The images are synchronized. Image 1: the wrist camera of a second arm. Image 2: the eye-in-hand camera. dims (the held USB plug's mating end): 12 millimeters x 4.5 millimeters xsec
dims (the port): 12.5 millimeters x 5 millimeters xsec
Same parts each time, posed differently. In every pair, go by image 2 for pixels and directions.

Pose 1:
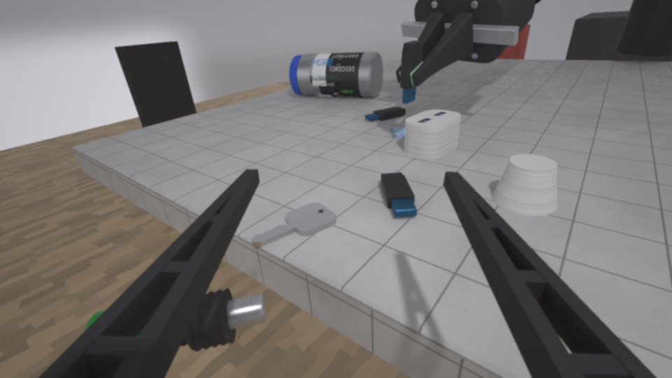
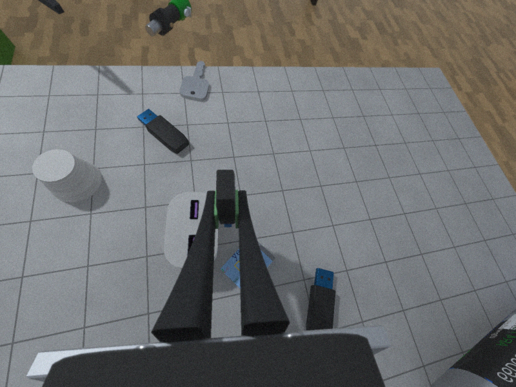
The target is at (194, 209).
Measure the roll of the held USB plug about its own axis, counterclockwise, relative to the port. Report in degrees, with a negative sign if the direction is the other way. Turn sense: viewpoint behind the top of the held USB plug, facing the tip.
0

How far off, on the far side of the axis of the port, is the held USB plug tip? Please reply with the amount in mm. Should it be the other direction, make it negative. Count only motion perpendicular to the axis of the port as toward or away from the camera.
-10

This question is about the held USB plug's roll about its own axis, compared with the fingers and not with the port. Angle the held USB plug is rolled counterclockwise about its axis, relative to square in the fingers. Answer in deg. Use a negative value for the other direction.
0
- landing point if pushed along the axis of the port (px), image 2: (227, 221)
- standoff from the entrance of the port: 10 mm

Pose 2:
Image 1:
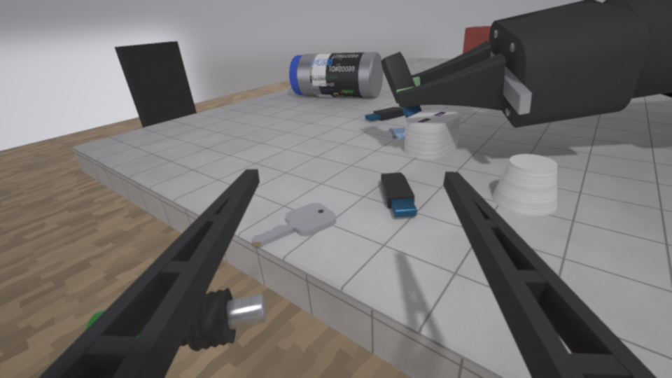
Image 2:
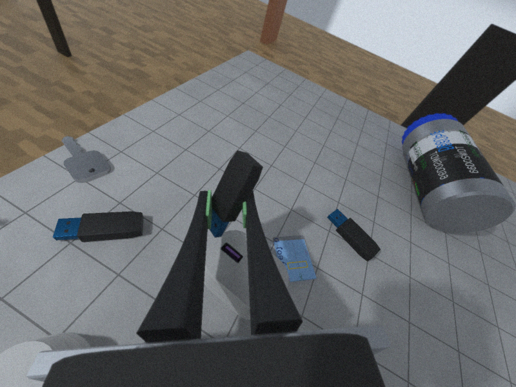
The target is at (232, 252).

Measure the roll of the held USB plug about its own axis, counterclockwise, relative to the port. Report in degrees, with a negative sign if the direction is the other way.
-24

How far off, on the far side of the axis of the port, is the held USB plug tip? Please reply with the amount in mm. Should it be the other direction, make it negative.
6

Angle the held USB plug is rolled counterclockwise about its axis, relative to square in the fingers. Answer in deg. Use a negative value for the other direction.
34
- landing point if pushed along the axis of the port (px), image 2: (211, 236)
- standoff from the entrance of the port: 8 mm

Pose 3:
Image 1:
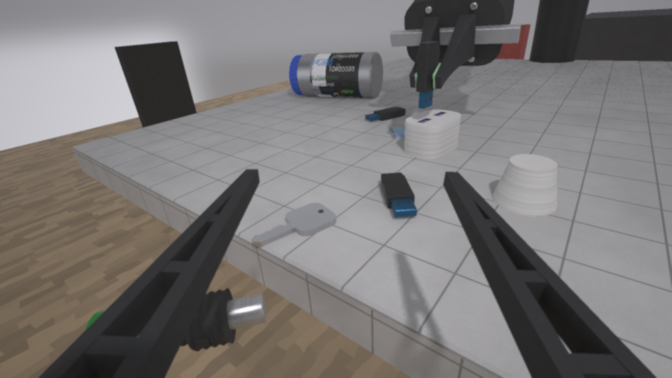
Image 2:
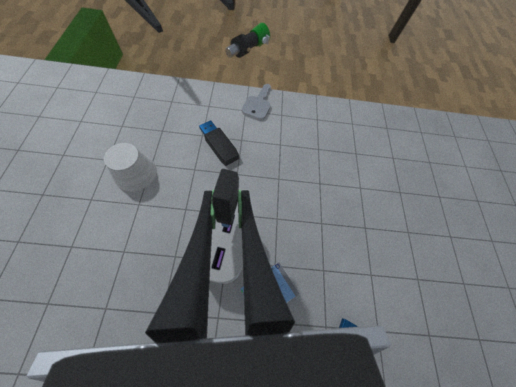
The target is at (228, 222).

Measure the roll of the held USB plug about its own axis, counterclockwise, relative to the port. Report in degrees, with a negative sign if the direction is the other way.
0

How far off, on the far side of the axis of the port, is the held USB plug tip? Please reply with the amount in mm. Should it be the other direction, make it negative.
0

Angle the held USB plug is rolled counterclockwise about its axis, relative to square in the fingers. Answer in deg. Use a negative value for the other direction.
-16
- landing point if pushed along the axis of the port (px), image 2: (228, 222)
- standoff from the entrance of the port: 10 mm

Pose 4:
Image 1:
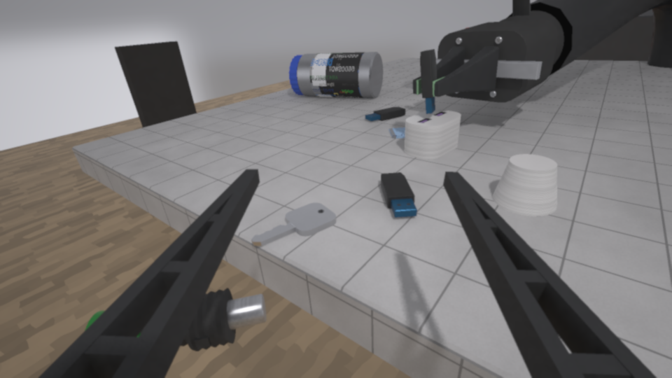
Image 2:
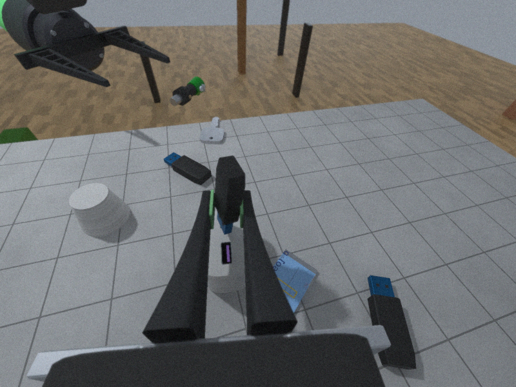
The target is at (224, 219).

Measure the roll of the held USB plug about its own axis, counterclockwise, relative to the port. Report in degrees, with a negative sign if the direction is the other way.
19

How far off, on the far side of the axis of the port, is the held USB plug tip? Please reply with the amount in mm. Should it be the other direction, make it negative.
-8

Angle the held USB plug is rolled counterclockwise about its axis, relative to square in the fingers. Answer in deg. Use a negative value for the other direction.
22
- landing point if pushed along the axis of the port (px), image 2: (224, 229)
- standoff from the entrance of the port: 5 mm

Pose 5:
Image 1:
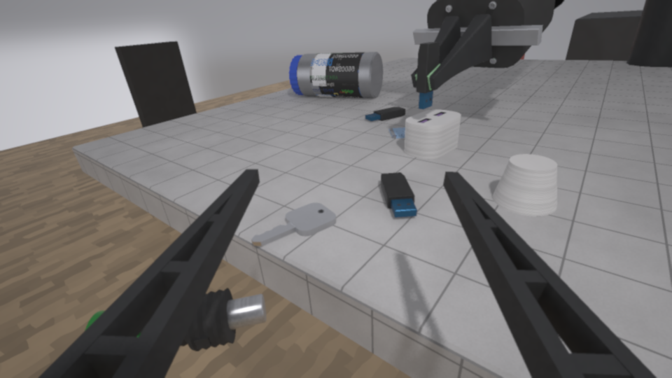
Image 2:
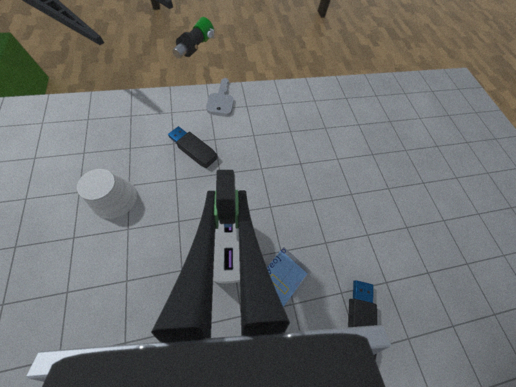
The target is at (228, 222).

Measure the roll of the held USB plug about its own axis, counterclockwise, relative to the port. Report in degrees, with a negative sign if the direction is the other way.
0

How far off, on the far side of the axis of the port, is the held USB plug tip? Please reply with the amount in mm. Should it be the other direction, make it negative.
0

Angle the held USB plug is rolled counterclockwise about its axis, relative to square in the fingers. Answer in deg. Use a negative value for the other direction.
0
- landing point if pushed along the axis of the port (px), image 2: (228, 222)
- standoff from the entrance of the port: 10 mm

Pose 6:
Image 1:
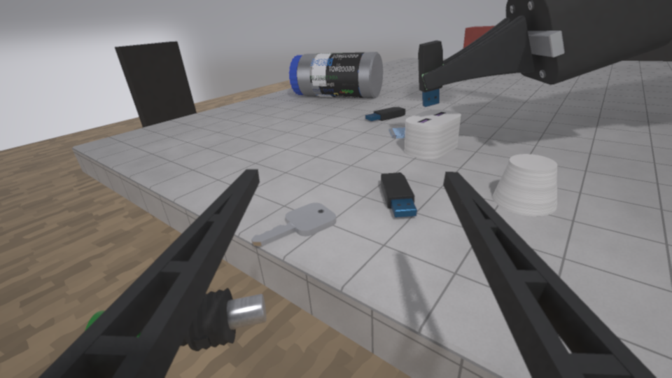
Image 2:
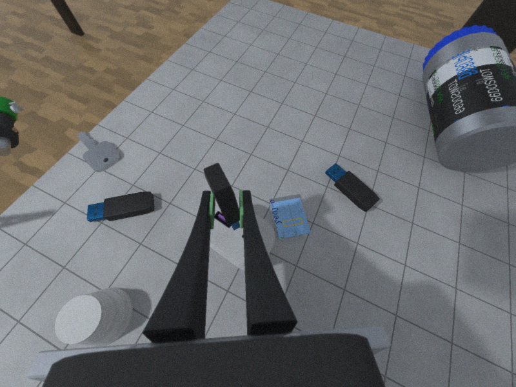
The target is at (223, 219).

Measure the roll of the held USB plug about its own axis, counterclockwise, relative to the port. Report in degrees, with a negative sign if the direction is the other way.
-29

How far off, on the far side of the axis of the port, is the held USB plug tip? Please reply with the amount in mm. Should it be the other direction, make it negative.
-6

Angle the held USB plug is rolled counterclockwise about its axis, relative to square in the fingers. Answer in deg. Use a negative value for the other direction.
23
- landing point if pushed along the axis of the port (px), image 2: (234, 225)
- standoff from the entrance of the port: 10 mm
